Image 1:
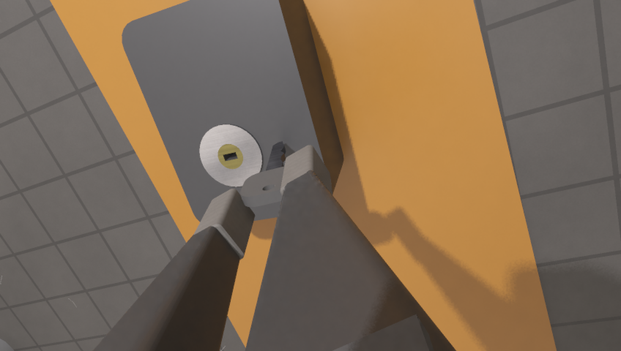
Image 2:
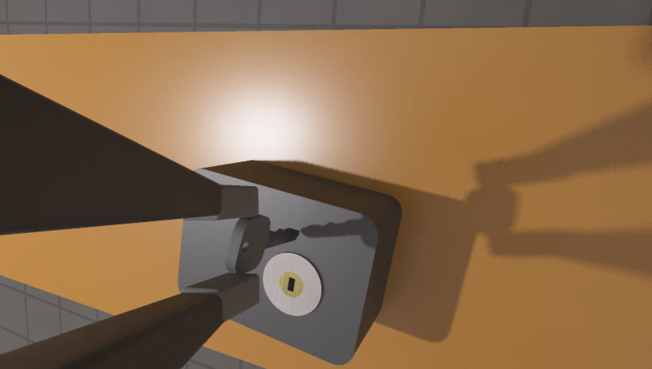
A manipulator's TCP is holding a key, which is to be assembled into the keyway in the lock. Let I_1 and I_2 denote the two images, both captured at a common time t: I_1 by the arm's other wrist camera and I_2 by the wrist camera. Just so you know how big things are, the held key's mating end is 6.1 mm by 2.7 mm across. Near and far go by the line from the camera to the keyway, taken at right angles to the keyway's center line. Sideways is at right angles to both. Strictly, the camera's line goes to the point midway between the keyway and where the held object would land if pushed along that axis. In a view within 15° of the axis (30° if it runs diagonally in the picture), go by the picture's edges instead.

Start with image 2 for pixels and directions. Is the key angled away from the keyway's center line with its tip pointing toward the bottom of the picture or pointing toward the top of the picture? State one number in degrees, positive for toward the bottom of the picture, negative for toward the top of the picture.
5
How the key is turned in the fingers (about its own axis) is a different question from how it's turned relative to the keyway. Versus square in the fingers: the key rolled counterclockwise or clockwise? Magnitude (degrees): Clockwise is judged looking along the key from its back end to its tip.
Clockwise, 16°
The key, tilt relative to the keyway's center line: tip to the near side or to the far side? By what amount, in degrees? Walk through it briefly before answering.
Tip at (296, 232)
50 mm back along its center line: (236, 246)
If it were straight, that would be at (225, 272)
The difference has a component of 21.8 px to the near side
At about 2.51 px/mm, that's 21.8 / 2.51 = 8.7 mm
Its back end leans asin(8.7 / 50) = 10° that way, so its tip points to the far side
So: Far side, 10°
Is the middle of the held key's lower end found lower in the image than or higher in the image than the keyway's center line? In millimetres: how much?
Higher, 17.7 mm
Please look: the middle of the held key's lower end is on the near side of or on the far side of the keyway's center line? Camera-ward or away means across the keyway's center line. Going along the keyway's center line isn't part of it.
Near side
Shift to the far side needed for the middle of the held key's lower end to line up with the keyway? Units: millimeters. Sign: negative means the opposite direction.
18.4
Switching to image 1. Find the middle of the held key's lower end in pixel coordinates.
(281, 144)
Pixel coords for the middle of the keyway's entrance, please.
(230, 156)
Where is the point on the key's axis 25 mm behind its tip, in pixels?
(276, 165)
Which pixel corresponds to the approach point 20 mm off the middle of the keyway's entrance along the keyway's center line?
(211, 173)
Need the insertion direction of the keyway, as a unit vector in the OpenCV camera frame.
[0.20, -0.38, 0.90]
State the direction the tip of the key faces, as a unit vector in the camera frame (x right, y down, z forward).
[0.00, -0.39, 0.92]
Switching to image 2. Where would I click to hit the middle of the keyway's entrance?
(291, 284)
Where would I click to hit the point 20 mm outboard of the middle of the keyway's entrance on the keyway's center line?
(268, 303)
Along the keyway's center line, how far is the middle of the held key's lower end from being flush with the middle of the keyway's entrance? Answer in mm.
1.4 mm
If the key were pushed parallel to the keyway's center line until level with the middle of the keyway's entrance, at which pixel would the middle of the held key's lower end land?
(298, 231)
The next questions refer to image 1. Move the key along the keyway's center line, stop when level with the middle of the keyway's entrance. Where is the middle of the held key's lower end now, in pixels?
(282, 143)
